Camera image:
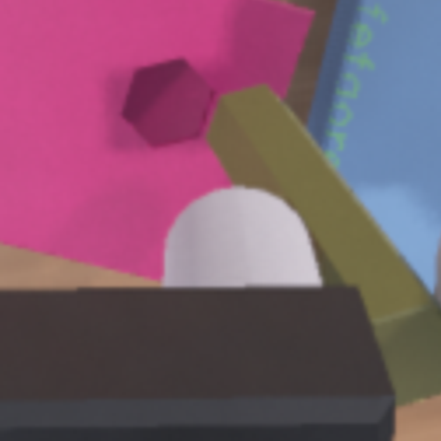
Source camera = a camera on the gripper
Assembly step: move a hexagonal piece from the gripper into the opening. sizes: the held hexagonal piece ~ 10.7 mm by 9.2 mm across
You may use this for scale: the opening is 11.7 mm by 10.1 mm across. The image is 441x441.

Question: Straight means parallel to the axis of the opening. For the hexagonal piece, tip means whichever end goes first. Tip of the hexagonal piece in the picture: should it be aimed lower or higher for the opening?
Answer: lower
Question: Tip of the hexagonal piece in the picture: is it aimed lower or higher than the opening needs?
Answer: higher
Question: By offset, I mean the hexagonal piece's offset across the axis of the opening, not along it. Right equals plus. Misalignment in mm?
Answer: 8 mm
